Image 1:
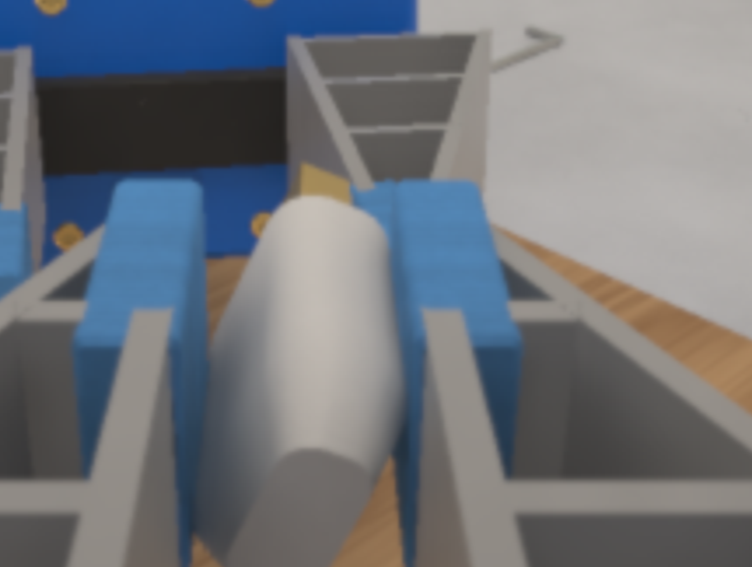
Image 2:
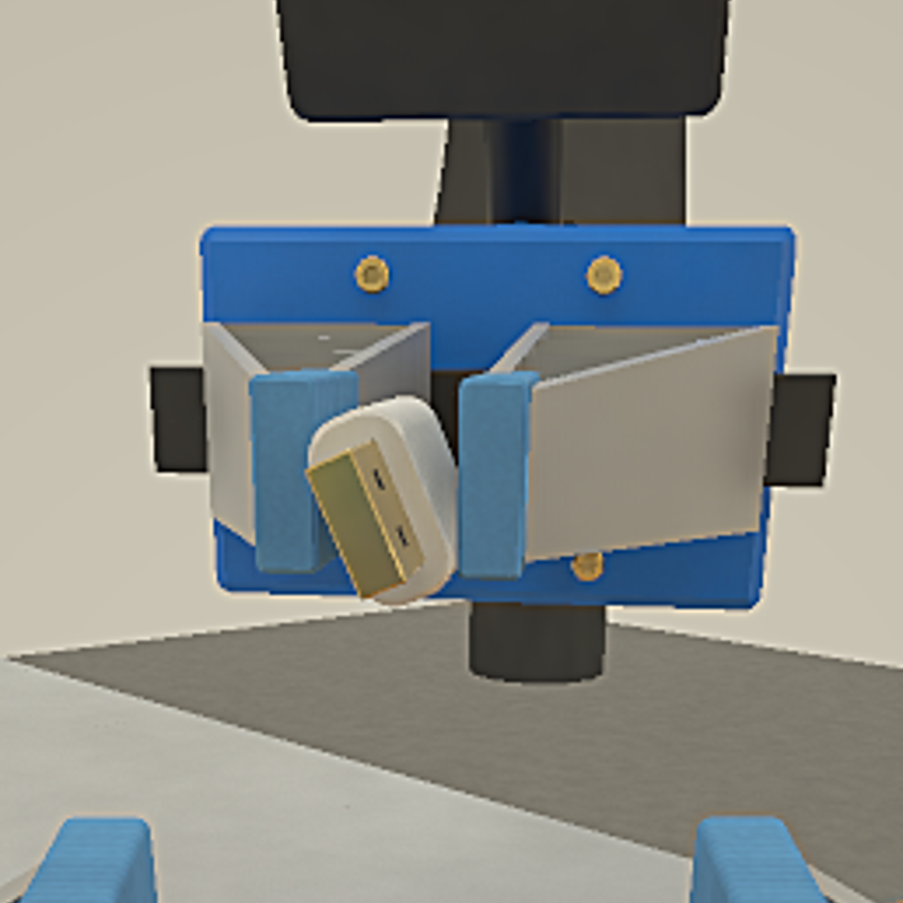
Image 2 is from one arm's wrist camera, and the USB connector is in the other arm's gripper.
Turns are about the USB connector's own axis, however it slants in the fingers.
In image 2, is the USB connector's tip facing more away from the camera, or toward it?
Toward
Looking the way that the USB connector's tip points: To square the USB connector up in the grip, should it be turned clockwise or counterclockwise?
Counterclockwise
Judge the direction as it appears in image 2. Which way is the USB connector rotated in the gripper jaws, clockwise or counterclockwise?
Counterclockwise
